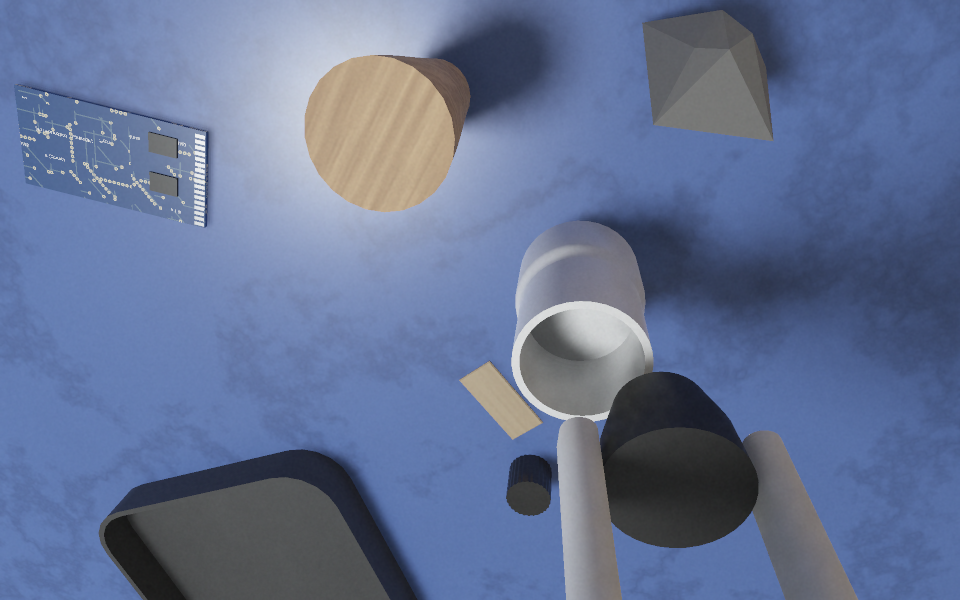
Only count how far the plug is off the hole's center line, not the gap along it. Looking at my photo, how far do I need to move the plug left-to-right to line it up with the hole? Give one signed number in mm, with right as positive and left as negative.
-18.5 mm
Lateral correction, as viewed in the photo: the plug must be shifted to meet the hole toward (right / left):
Left
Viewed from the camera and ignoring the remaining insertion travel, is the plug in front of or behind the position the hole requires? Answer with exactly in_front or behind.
behind
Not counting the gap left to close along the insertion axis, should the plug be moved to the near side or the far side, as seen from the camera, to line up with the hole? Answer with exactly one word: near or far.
near
